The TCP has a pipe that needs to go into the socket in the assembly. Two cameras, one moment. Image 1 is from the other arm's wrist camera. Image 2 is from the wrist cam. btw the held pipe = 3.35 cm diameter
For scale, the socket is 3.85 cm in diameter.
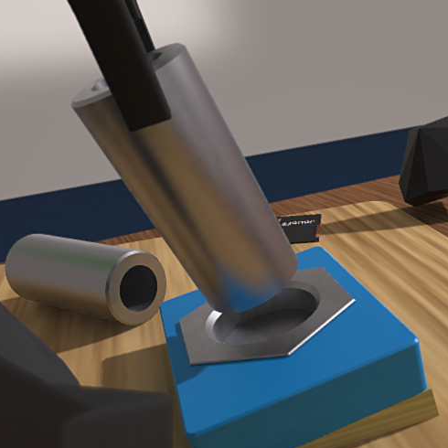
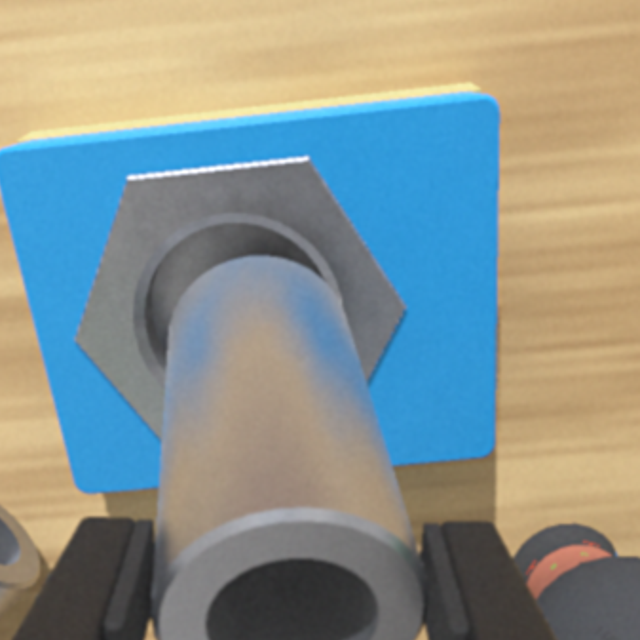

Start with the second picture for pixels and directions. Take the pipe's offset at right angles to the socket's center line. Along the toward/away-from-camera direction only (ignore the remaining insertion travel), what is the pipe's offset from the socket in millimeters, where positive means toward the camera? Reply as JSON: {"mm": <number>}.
{"mm": 1.2}

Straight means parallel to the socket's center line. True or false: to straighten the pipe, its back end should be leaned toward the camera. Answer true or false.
true

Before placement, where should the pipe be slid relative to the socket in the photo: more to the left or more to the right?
It should be slid more to the left.

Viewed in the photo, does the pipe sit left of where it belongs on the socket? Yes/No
No

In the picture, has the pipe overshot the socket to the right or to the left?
It has overshot to the right.

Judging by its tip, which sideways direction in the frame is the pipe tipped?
Left

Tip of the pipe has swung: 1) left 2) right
1

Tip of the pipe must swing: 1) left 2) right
2
